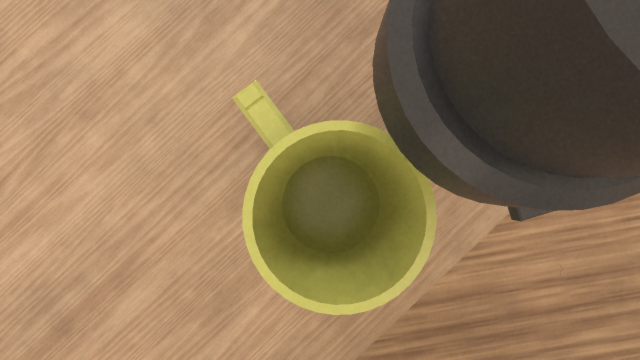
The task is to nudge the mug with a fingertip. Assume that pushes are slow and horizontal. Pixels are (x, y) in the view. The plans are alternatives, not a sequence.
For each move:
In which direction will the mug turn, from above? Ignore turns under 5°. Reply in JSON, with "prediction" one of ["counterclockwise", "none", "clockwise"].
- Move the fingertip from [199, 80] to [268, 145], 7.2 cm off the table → {"prediction": "none"}
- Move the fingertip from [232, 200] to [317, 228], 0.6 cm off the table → {"prediction": "counterclockwise"}
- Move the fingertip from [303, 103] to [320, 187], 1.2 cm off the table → {"prediction": "none"}
